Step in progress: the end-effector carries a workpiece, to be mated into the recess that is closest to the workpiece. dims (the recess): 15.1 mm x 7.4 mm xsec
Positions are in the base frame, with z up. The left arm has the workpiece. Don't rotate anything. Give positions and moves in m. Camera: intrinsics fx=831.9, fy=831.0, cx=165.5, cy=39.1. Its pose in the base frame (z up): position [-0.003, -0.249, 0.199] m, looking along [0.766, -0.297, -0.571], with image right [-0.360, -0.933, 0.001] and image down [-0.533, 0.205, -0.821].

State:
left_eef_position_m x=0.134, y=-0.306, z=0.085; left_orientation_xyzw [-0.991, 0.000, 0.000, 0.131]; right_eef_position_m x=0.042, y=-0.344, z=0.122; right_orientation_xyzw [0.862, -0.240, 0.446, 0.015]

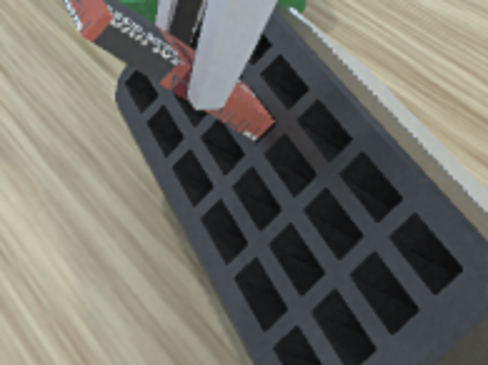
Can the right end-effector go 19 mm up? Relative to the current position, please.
x=0.000, y=0.000, z=0.019

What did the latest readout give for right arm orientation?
[0.862, -0.240, 0.446, 0.015]
